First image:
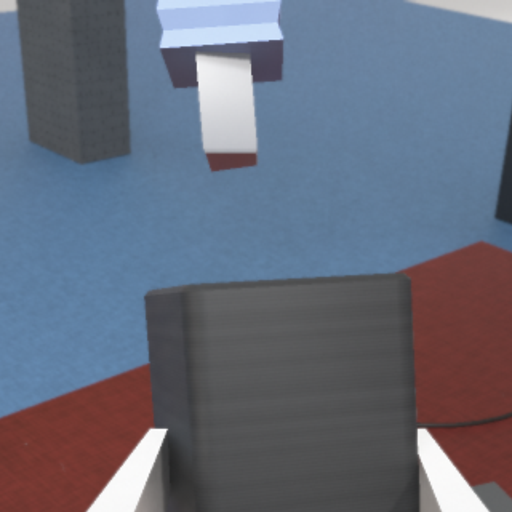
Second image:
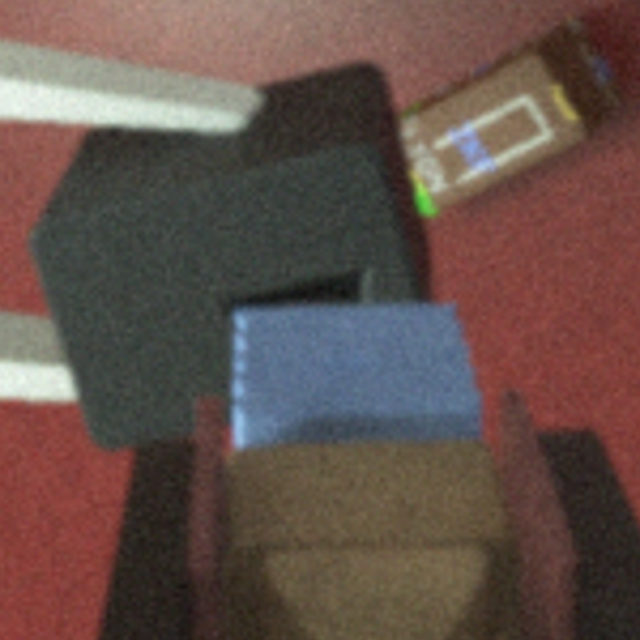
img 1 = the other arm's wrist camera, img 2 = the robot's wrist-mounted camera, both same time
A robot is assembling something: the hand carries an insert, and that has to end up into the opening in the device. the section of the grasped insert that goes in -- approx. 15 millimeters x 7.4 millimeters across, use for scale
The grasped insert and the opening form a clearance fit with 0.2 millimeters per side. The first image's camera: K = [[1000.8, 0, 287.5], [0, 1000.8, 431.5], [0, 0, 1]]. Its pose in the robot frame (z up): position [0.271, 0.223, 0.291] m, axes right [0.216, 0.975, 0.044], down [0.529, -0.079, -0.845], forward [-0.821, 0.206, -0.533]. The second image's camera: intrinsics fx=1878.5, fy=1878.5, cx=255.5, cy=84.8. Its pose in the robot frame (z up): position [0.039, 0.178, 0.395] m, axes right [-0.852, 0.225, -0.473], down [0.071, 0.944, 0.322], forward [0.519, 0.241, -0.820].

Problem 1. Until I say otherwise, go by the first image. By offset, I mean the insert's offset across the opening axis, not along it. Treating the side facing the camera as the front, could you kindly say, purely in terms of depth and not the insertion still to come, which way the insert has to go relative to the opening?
Toward the front

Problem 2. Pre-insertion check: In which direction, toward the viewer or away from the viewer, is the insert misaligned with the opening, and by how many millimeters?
Away from the viewer, 4.8 mm

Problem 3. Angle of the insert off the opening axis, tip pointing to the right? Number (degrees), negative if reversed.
1

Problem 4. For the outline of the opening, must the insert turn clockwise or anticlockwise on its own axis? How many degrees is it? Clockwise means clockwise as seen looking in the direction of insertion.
anticlockwise, 14°

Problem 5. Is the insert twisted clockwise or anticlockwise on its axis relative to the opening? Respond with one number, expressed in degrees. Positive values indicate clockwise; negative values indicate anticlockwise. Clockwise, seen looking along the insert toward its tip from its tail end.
14

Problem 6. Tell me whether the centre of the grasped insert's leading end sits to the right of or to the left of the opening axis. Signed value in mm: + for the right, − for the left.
-5.4

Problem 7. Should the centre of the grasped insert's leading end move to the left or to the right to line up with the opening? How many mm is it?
right, 5.4 mm

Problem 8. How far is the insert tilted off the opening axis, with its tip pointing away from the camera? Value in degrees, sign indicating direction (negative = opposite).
-4

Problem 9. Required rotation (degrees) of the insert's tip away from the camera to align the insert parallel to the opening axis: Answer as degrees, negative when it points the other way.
4
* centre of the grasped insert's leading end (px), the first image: (232, 160)
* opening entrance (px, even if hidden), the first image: (277, 282)
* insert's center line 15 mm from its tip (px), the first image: (224, 55)
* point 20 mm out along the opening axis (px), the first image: (269, 138)
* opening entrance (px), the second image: (304, 321)
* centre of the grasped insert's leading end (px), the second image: (343, 337)
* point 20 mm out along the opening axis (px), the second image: (295, 397)
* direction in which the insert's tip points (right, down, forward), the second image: [0.01, -0.24, 0.97]
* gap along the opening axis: 17.8 mm
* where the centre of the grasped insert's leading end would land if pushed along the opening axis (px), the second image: (346, 274)
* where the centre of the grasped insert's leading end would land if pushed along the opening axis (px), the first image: (240, 284)

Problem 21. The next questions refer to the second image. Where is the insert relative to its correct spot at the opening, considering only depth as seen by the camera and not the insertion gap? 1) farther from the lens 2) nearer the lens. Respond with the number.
2

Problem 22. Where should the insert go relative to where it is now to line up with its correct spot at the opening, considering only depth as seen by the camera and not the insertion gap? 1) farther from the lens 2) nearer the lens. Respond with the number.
1
